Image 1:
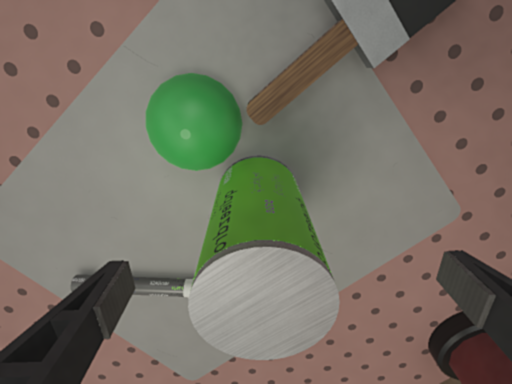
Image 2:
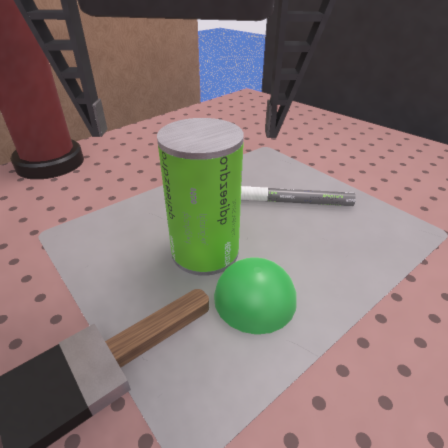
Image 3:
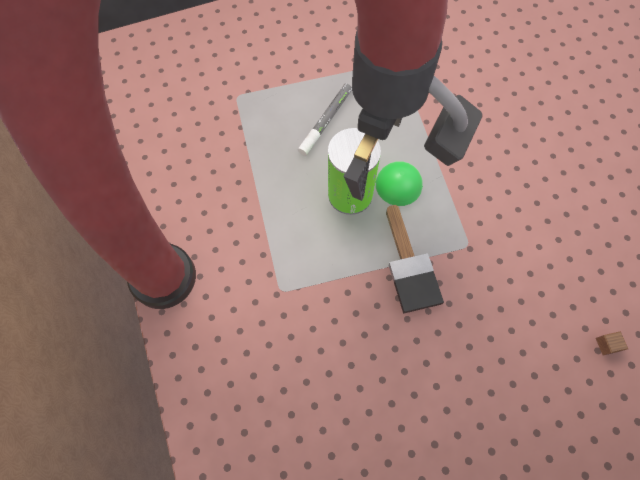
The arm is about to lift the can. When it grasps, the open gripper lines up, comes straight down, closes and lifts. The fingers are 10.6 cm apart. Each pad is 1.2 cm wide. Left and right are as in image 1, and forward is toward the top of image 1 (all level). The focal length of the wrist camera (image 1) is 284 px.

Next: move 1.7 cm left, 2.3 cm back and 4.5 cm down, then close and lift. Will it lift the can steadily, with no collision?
Yes.
